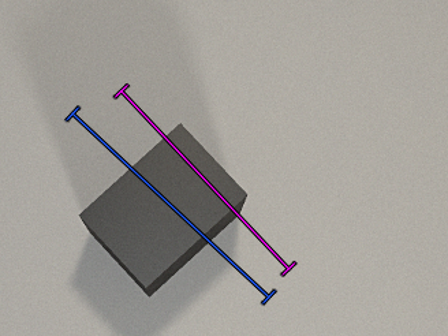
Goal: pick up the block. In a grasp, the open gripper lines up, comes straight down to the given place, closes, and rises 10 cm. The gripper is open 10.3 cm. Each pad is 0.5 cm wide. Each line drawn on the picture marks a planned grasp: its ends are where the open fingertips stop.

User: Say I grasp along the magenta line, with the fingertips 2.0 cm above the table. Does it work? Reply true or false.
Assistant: true
